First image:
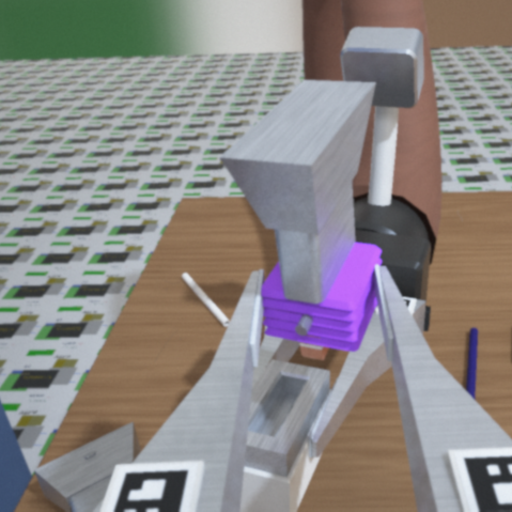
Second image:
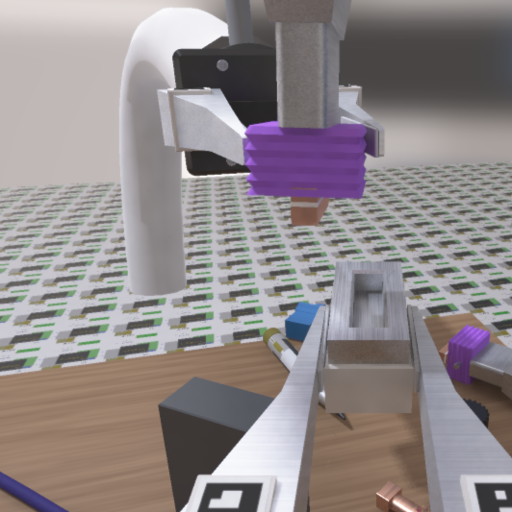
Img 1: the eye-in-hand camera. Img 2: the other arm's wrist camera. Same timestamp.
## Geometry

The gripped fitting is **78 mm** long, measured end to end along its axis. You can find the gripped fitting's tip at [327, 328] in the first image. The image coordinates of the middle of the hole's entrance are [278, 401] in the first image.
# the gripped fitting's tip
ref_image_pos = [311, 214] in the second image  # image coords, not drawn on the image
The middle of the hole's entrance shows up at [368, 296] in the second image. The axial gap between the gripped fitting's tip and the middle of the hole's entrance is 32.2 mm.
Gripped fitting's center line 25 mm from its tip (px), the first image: [322, 270]
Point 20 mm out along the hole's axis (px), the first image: [277, 355]
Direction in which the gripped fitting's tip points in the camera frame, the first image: [0.08, 0.85, 0.53]
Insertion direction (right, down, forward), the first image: [-0.01, 0.94, 0.35]
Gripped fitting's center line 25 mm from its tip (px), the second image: [311, 131]
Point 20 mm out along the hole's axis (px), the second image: [368, 244]
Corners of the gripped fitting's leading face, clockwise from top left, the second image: [307, 205], [328, 206], [317, 226], [292, 225]
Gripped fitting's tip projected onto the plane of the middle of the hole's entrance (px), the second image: [316, 301]
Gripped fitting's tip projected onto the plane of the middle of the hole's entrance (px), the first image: [326, 405]

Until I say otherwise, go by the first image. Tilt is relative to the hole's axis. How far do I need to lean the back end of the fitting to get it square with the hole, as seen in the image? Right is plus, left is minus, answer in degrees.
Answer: 5°

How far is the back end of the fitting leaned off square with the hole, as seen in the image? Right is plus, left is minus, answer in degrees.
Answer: -5°

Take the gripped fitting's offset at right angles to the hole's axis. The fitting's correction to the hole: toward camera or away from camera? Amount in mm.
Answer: Away from camera, 2.5 mm.

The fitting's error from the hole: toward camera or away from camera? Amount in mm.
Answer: Toward camera, 2.5 mm.

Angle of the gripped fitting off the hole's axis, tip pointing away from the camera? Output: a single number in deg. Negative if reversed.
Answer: +11

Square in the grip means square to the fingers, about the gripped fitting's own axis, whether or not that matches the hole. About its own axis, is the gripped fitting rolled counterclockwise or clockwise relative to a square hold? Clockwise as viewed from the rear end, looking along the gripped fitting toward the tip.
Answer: Clockwise
